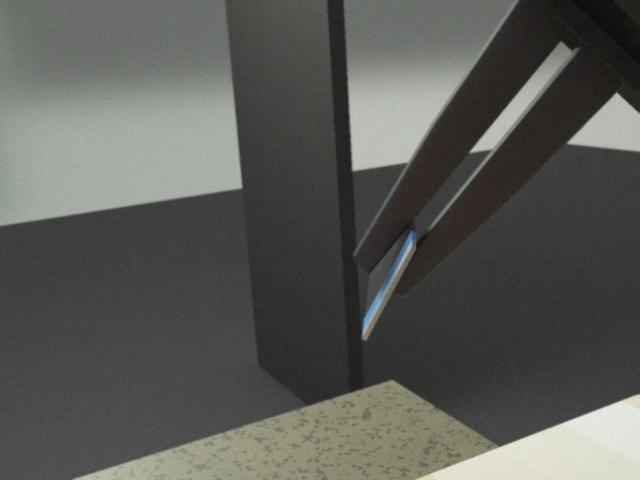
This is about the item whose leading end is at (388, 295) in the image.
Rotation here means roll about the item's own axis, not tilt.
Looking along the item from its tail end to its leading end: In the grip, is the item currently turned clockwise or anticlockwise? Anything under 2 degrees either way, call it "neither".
Clockwise

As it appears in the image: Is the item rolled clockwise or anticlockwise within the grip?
Anticlockwise
